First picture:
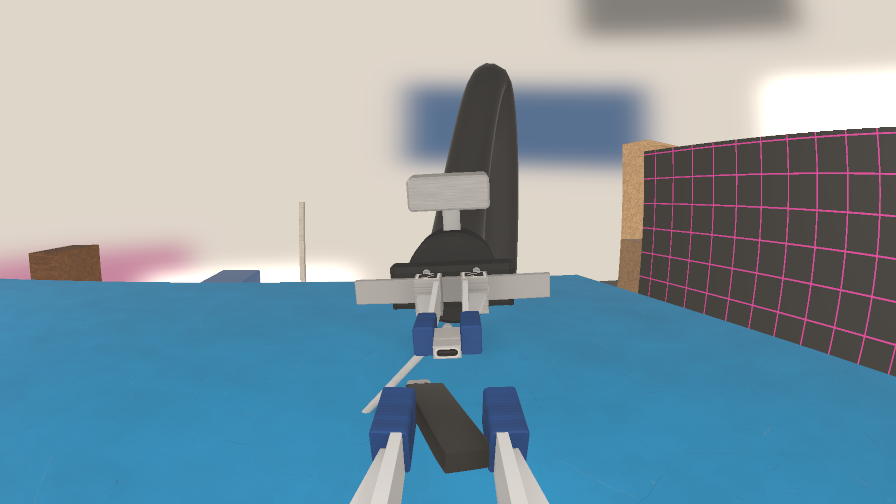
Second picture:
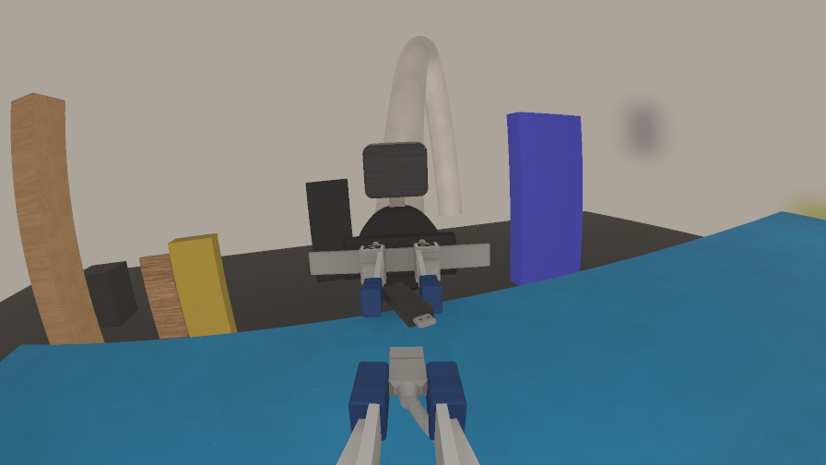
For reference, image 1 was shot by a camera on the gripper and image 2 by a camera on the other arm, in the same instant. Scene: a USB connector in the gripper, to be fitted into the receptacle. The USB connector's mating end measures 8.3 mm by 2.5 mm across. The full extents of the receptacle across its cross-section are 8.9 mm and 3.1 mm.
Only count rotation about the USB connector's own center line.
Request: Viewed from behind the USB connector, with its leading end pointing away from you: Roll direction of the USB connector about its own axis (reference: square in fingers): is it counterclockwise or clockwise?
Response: Clockwise
